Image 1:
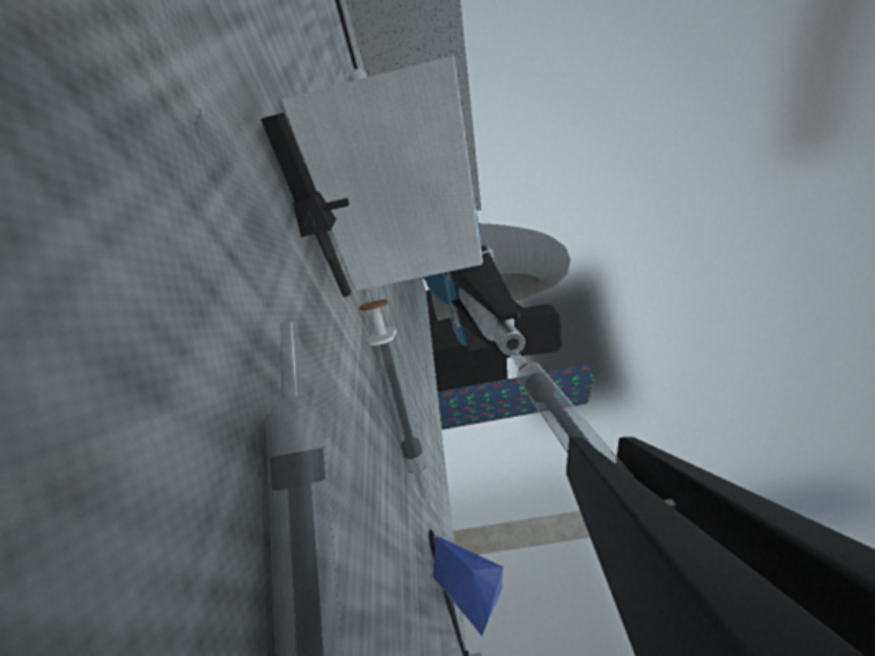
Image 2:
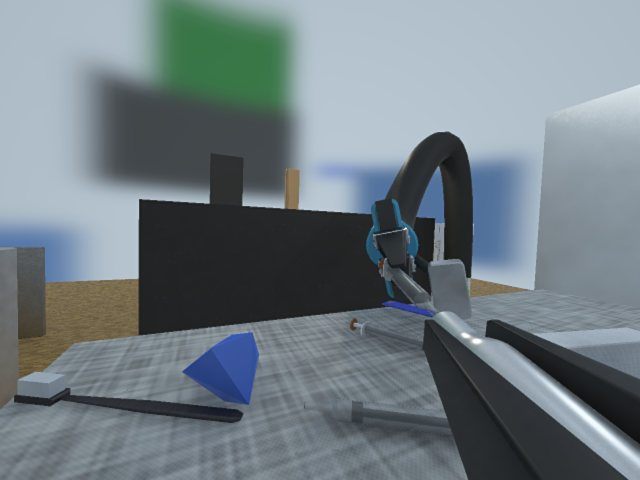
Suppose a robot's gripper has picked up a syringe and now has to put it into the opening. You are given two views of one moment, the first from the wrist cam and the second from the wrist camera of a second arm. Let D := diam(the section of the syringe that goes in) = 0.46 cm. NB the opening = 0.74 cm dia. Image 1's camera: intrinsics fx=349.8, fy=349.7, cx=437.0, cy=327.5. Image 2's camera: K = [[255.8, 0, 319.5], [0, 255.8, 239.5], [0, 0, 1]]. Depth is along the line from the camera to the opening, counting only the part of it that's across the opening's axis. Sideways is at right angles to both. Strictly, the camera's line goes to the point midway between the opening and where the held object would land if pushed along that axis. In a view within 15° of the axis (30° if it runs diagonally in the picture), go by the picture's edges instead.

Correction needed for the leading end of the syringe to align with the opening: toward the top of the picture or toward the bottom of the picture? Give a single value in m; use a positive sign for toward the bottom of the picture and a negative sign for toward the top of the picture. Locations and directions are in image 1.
+0.008
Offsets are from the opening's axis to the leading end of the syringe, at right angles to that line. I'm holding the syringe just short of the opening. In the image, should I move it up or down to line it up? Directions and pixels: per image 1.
down
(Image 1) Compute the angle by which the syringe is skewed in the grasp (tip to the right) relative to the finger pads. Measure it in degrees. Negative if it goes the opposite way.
-4.6
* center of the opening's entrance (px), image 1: (512, 344)
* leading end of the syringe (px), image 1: (513, 353)
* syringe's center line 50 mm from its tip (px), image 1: (563, 418)
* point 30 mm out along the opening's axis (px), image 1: (533, 370)
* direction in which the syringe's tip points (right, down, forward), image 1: [-0.13, -0.37, 0.92]
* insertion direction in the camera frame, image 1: [-0.13, -0.37, 0.92]
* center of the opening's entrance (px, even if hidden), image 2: (444, 326)
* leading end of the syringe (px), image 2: (437, 314)
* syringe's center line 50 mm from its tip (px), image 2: (405, 283)
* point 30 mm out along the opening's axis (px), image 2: (417, 298)
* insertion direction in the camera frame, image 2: [0.00, 0.16, -0.99]
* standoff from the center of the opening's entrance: 0.027 m
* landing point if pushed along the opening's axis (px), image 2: (465, 343)
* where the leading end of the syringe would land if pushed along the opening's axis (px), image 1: (497, 331)
